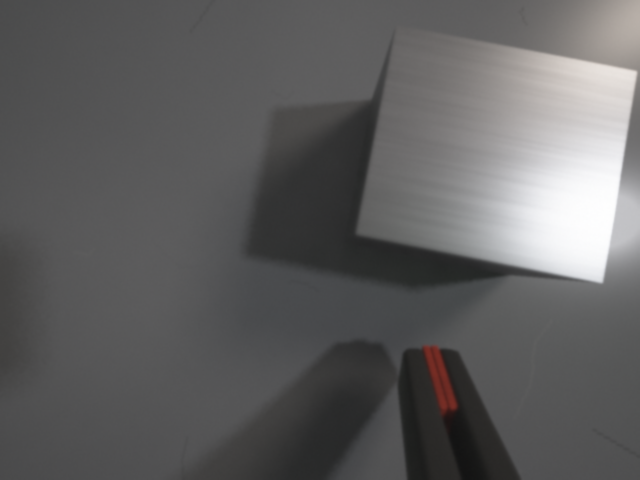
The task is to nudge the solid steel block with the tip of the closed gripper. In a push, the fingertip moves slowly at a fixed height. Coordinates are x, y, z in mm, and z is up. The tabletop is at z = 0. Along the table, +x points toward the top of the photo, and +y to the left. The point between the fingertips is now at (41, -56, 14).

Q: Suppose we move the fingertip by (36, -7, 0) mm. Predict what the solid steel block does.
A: It slides along with almost no turn.

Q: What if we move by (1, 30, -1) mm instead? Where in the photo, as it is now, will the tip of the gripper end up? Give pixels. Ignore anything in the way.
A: (286, 359)

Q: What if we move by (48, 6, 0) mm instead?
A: (395, 142)

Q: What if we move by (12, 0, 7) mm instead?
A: (433, 309)
